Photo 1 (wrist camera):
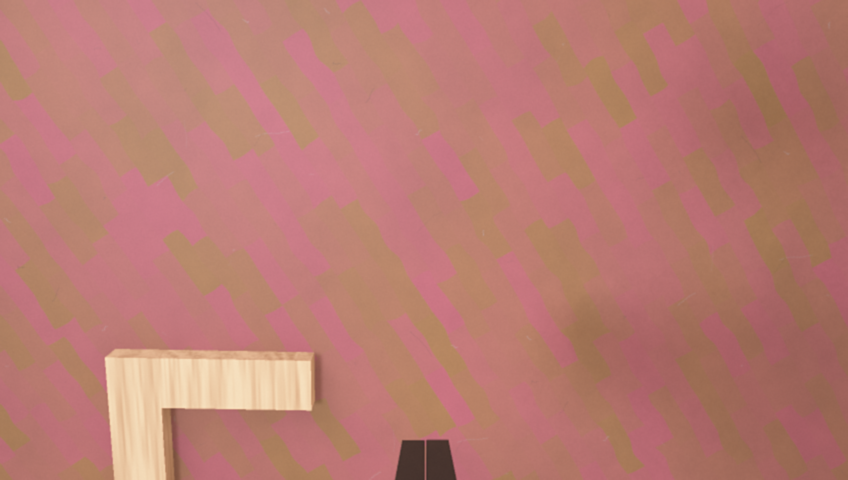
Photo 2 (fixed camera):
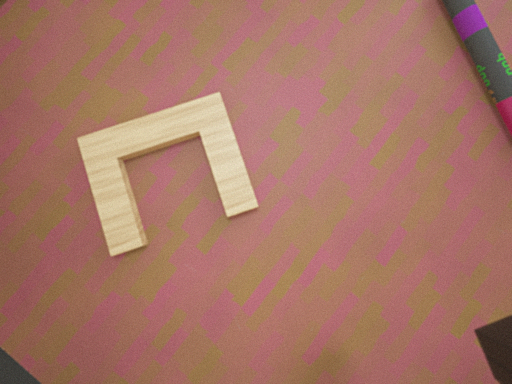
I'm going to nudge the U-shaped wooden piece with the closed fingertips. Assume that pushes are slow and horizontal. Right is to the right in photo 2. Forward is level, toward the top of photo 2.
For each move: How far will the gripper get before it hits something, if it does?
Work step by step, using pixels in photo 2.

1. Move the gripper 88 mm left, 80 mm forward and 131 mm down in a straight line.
Path of the gripper's tip: (502, 341) to (198, 137)
Height above the table: 151 mm to 19 mm
Nothing is in the way.
Answer: All the way
